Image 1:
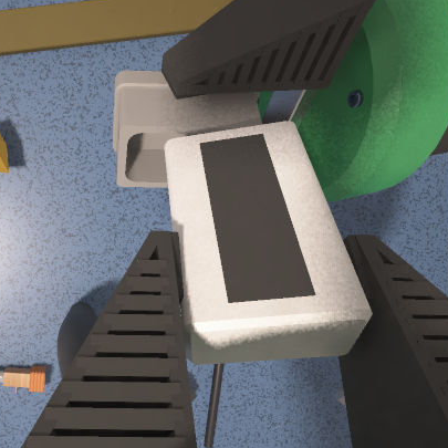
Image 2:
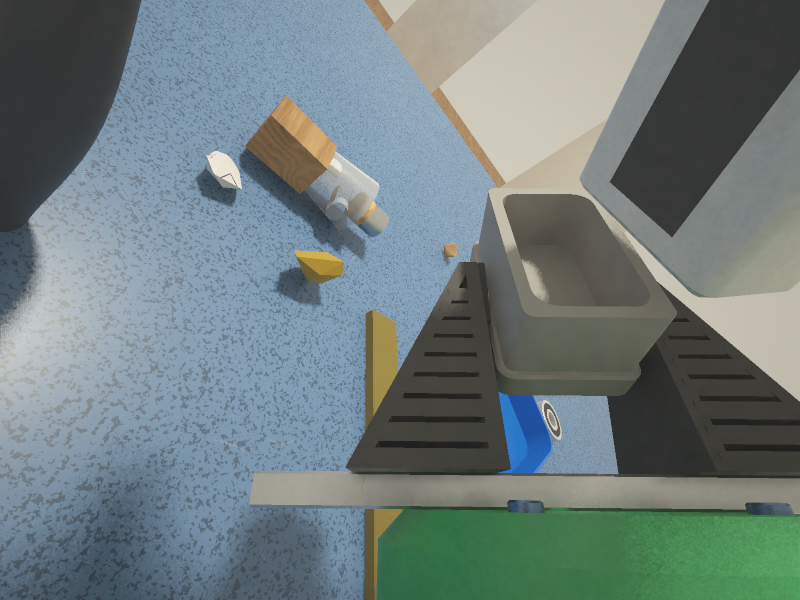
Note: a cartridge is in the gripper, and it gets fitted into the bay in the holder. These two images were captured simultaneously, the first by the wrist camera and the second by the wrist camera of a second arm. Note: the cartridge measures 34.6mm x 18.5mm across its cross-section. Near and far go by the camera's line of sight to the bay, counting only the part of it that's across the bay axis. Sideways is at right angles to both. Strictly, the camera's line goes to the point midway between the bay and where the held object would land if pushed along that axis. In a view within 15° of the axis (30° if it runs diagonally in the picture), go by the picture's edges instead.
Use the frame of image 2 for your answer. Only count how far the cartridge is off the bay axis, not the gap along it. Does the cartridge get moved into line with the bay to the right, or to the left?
left
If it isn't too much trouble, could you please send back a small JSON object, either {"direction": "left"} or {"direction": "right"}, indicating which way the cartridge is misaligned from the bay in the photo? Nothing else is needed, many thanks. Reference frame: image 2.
{"direction": "right"}
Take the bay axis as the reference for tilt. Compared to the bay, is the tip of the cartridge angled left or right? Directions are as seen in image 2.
Left.
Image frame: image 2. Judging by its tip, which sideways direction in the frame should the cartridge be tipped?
Right
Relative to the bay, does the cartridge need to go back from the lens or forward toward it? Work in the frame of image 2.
Back from the lens, 0.8 mm.
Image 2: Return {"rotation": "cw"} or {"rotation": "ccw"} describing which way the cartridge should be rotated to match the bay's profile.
{"rotation": "cw"}
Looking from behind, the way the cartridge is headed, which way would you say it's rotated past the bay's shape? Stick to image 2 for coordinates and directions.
Counterclockwise.
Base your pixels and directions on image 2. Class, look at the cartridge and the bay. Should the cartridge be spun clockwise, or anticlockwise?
clockwise
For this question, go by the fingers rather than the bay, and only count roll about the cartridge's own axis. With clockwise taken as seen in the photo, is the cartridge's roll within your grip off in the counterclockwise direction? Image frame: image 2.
Yes
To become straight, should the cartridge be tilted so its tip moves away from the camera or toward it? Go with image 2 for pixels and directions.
It should be tilted so its tip moves away from the camera.
